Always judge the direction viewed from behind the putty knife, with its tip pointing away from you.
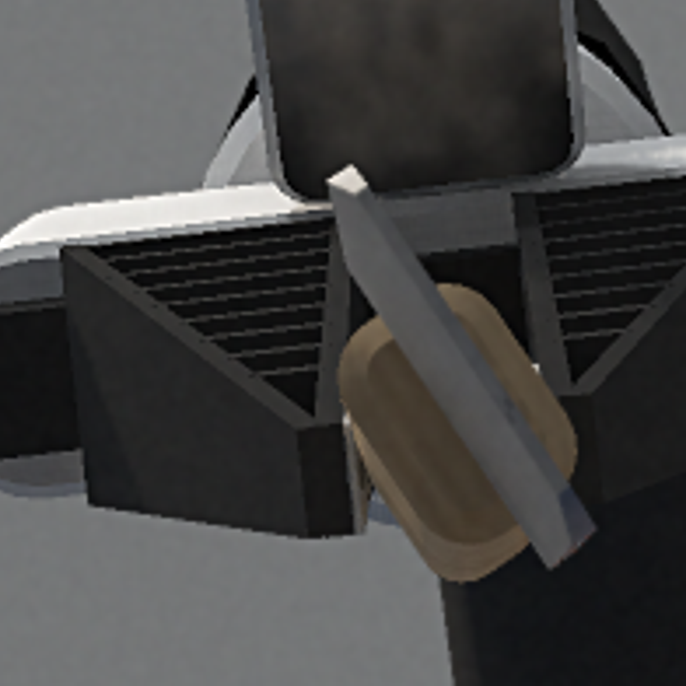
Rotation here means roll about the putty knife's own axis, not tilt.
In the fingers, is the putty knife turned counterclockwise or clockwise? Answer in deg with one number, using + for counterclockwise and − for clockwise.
-28

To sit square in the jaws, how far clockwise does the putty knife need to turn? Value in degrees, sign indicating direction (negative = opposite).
-28
